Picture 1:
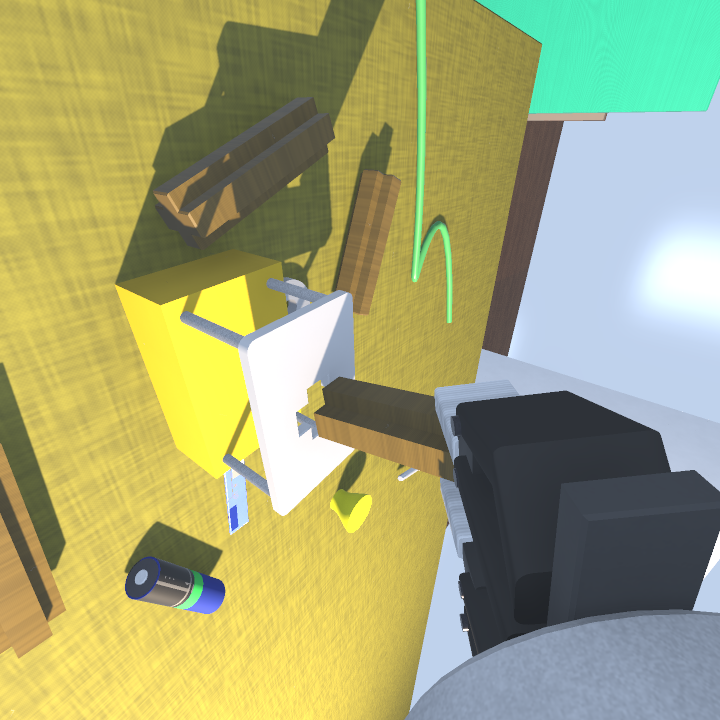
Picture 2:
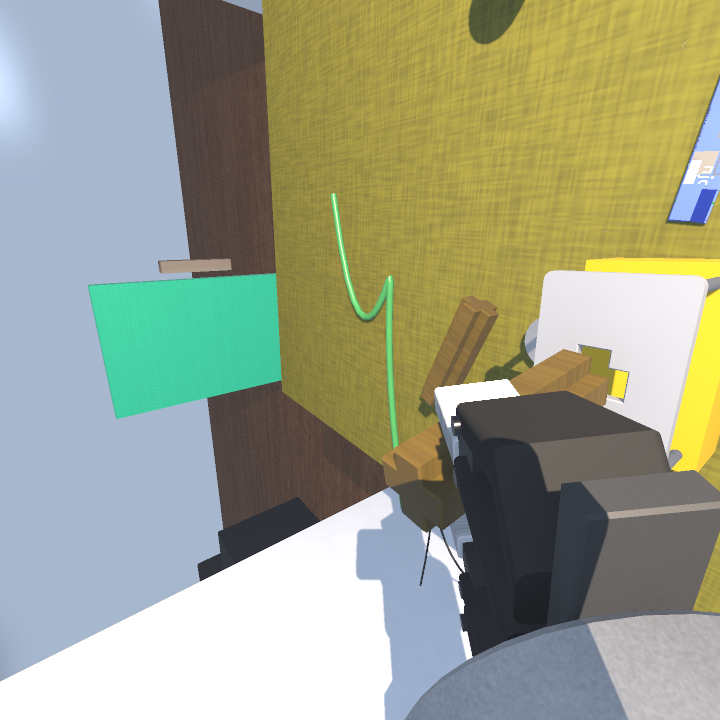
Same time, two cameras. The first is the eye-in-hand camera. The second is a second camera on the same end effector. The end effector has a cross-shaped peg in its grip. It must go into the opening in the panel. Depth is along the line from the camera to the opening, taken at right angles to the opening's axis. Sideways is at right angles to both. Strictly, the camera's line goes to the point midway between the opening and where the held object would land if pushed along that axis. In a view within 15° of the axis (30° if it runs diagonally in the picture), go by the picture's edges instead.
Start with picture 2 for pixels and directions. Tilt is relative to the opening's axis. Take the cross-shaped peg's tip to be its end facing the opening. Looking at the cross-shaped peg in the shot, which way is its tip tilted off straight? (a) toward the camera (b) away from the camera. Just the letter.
a
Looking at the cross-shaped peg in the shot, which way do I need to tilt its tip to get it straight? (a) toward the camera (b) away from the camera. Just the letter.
b
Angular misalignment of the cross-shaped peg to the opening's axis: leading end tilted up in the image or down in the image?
Up
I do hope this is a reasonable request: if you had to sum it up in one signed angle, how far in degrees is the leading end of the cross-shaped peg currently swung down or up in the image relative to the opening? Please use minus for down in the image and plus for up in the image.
+6°
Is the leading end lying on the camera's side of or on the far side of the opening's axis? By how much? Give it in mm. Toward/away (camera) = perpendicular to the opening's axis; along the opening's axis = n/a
Far side, 2.3 mm
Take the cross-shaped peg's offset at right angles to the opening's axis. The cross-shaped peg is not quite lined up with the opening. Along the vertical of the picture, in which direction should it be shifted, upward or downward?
Downward
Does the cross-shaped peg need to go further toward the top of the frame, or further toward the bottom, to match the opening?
Further toward the bottom
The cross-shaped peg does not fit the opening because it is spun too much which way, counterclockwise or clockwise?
clockwise
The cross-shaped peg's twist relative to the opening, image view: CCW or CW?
CW
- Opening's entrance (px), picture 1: [320, 407]
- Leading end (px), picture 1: [334, 408]
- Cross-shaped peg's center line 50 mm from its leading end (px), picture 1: [440, 437]
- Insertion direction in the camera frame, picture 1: [-0.79, -0.32, 0.52]
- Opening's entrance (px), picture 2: [588, 379]
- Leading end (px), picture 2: [575, 380]
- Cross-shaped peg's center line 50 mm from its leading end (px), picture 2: [500, 430]
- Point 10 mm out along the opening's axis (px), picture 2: [577, 384]
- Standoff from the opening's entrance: 5.4 mm
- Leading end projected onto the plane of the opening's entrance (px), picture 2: [581, 377]
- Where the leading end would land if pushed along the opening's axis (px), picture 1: [325, 403]
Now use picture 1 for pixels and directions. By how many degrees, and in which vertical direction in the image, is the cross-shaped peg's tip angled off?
9° down
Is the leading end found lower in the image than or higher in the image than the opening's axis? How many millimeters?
Higher, 2.2 mm
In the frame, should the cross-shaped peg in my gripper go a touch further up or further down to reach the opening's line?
down
